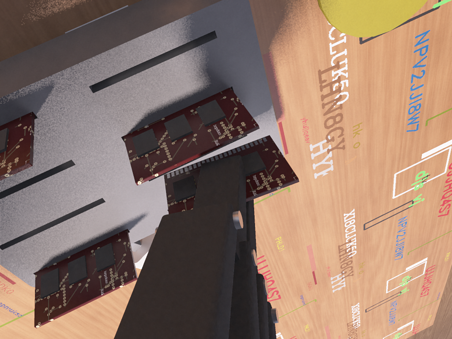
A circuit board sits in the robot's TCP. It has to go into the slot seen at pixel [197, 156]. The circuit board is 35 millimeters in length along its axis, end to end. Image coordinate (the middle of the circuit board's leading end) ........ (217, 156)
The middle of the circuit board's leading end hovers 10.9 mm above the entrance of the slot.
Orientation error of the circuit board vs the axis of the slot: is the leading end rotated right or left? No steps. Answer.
Right

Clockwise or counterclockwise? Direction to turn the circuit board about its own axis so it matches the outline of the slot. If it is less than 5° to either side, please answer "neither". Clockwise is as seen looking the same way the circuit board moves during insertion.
neither

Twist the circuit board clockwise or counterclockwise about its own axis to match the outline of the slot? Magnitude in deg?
Counterclockwise, 1°

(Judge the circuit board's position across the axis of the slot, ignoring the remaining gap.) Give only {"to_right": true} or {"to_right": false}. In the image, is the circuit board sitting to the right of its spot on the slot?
{"to_right": true}

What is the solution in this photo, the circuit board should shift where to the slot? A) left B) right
A

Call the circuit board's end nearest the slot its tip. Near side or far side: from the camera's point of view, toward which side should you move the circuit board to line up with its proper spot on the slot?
Far side

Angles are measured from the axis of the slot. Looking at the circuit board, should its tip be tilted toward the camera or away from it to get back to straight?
toward

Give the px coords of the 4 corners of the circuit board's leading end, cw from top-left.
(164, 174), (268, 135), (269, 138), (166, 177)

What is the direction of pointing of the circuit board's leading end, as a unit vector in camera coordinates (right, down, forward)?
[-0.20, -0.52, 0.83]

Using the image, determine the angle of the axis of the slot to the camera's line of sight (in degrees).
41°

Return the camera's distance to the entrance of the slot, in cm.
17.5 cm

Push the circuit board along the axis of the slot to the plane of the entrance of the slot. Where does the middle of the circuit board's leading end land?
(209, 141)
